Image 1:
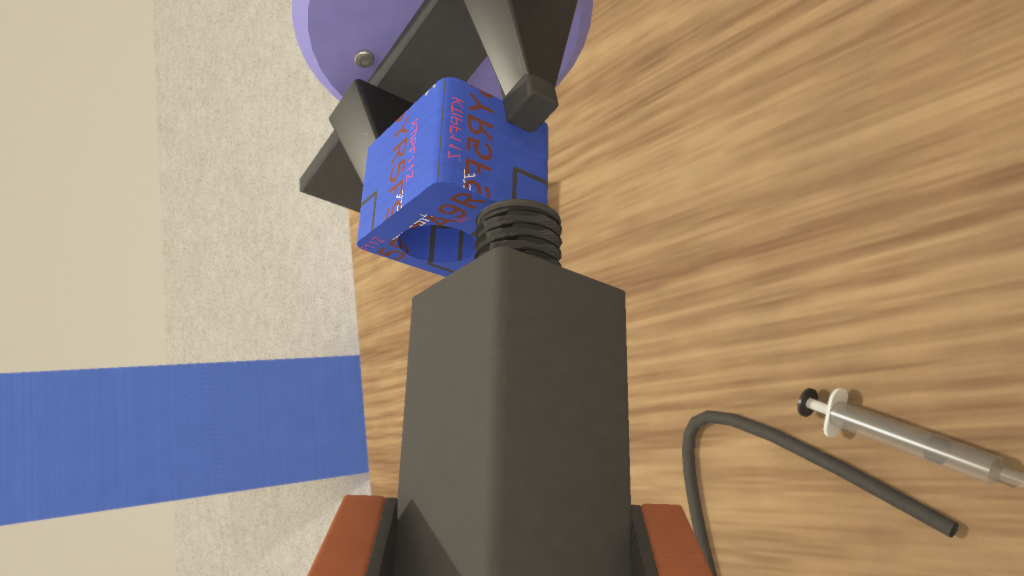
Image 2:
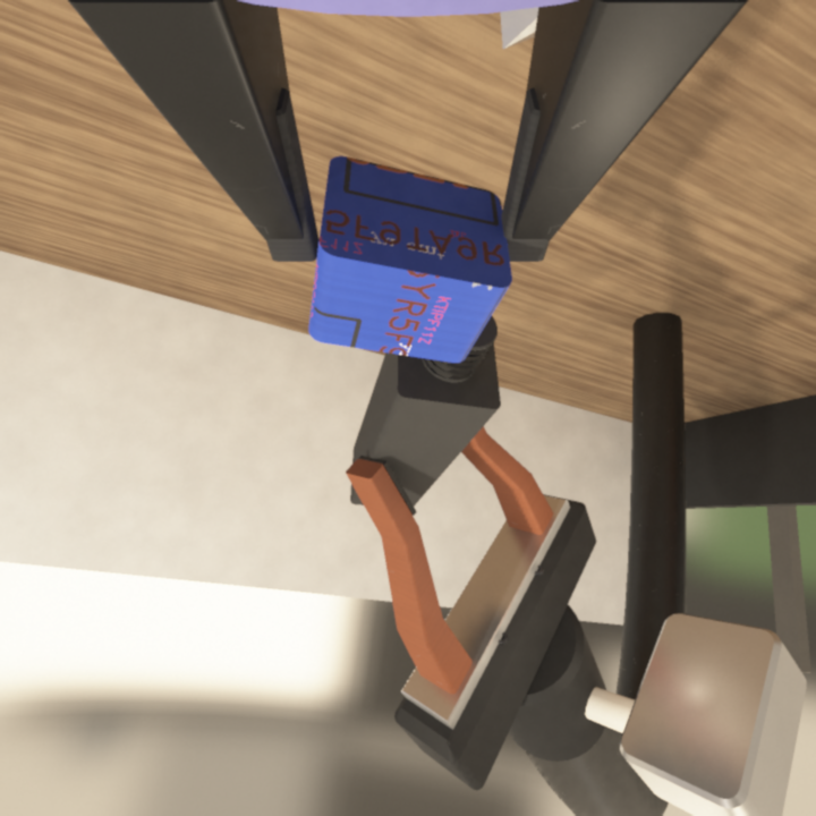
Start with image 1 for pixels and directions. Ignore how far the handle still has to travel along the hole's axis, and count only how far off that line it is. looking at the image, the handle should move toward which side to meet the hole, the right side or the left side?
the left side

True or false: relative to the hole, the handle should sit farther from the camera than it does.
True

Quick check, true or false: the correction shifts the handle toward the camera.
False

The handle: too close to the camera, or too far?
Too close
